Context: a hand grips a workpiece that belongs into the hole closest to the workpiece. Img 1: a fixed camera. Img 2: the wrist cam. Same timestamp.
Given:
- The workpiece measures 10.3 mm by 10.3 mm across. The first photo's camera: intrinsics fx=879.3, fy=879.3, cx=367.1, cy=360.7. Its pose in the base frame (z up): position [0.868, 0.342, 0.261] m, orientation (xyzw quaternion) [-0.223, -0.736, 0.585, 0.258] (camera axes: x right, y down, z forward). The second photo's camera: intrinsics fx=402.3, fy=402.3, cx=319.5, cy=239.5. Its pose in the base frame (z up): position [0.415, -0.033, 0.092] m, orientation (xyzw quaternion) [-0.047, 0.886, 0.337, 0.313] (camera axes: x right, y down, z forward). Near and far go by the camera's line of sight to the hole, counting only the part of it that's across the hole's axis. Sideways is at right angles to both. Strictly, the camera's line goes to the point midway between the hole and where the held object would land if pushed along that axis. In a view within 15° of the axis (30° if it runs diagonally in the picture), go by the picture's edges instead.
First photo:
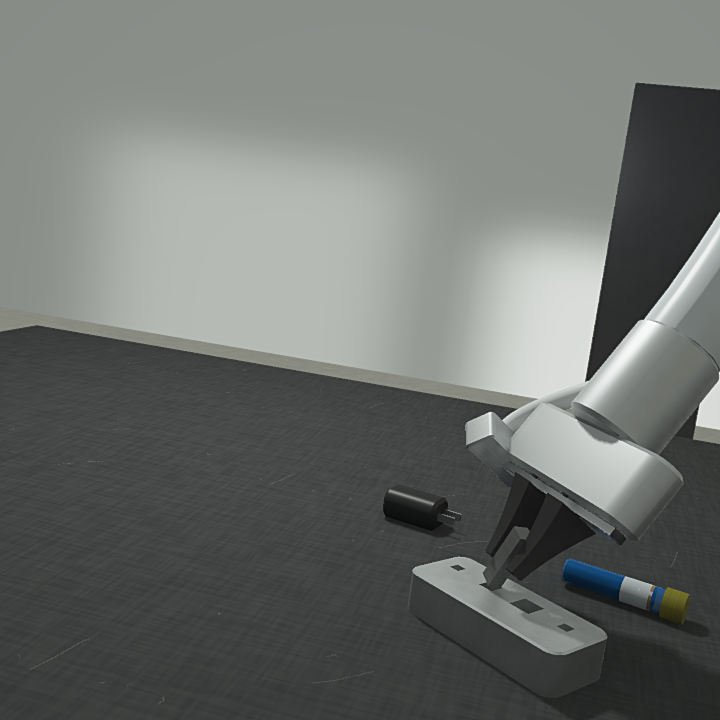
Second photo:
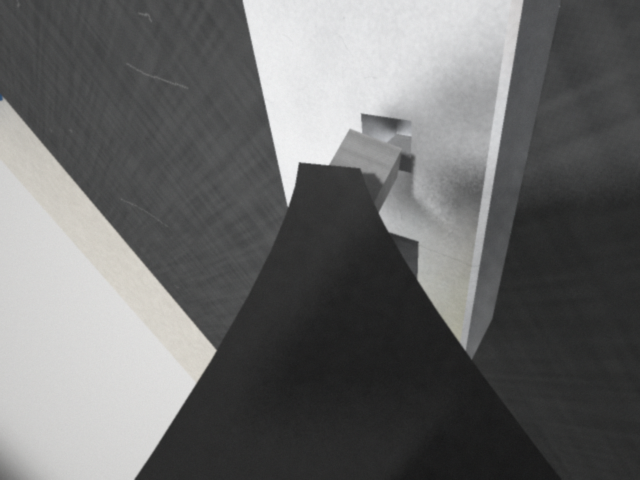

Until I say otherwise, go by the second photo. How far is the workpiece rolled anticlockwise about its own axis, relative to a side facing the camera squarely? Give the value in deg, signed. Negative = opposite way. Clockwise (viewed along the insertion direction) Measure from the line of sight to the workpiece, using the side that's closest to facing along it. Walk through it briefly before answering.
Across its tip, its midline runs from (350,143) to (399,163)
Square to the camera, that would run from (351,140) to (398,166)
So it's rolled about 13° anticlockwise
So: 13
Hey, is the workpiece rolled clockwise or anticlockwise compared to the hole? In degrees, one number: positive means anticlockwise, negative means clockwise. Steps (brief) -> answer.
Across its tip, its midline runs from (350,143) to (399,163)
Matched to the hole, that would run from (352,148) to (399,158)
So it's rolled about 18° clockwise
So: -18
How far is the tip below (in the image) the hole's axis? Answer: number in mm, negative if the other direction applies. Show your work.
Tip at (374,153), hole at (385,143)
Gap along the axis ≈ 4.3 mm
Pushed straight in, it lands at (385,143)
Its miss has a component of 0.4 px toward the bottom of the picture
Scale that way ≈ 5.09 px/mm
Offset = 0.4 / 5.09 = 0.1 mm
So: 0.1
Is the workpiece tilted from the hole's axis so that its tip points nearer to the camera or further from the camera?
Nearer
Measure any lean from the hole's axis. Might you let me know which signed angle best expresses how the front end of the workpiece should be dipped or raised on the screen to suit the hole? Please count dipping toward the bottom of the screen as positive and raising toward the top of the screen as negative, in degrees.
+18°
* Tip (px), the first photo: (492,579)
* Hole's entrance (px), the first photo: (490,586)
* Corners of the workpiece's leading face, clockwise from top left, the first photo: (482,573), (495,574), (501,586), (488,585)
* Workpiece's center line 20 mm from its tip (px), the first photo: (506,558)
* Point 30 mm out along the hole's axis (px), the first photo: (497,542)
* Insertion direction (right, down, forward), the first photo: [-0.12, 0.98, 0.18]
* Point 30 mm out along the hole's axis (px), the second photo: (290,227)
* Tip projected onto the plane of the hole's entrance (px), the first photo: (491,586)
